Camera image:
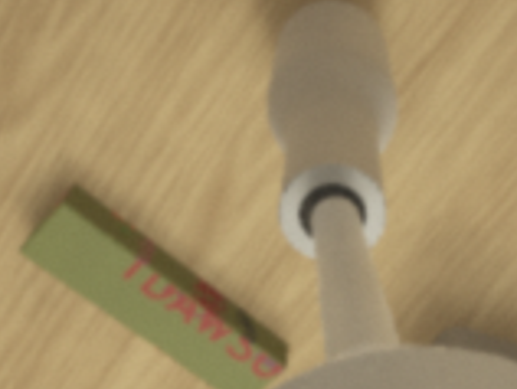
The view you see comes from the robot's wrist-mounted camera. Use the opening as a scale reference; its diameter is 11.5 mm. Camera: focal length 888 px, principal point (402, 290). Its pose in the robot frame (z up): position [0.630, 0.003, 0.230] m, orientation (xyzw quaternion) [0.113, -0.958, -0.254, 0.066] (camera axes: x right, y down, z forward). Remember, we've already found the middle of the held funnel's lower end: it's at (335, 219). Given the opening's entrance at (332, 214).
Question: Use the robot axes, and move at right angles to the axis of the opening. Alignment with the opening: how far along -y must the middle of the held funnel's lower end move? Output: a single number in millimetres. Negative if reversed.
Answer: -0.6
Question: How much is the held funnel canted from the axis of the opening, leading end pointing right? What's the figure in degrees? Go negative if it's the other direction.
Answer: -5
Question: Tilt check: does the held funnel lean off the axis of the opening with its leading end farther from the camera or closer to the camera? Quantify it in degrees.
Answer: 0 deg
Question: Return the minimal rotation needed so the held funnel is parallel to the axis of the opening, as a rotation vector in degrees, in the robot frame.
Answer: [-1, 5, 0]
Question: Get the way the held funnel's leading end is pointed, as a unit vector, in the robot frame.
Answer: [0.08, 0.02, -1.00]
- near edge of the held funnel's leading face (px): (335, 197)
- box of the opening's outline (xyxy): [298, 183, 367, 245]
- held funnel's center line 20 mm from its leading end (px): (347, 278)
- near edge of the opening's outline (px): (332, 183)
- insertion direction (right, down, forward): [-0.07, -0.50, 0.86]
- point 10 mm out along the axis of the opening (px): (332, 242)
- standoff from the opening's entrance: 2.8 mm
